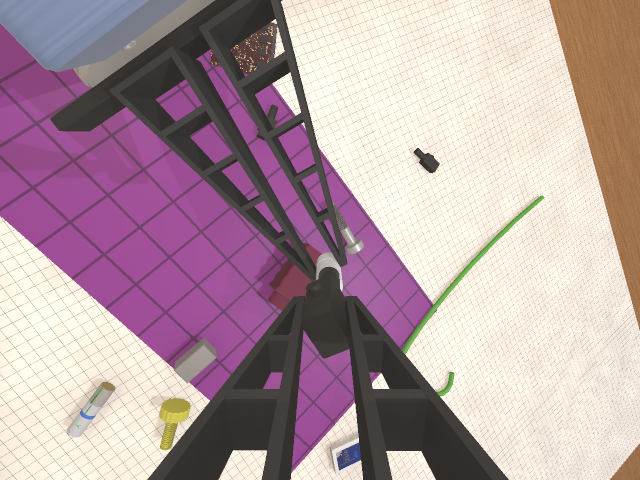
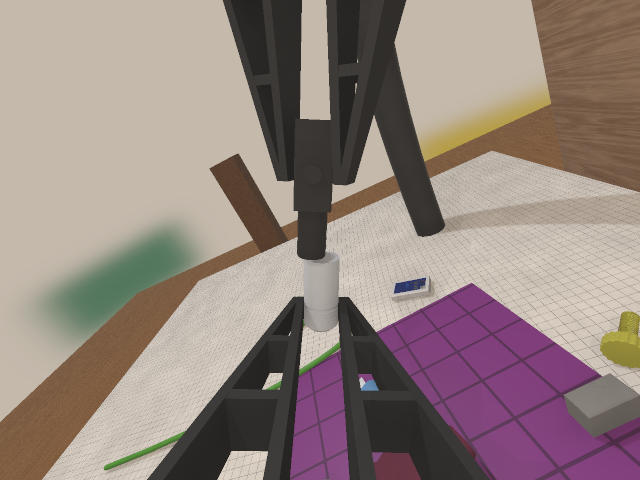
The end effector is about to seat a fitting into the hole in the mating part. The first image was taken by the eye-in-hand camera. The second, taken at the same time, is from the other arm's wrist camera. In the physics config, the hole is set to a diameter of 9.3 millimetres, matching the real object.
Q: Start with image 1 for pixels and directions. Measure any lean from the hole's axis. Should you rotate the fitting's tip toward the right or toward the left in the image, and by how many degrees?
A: Toward the left, 2°
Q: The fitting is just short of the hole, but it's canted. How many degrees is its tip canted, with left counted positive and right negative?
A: -2°
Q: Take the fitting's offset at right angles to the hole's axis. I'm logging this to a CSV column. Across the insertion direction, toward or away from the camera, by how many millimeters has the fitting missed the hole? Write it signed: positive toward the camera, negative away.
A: 7.0
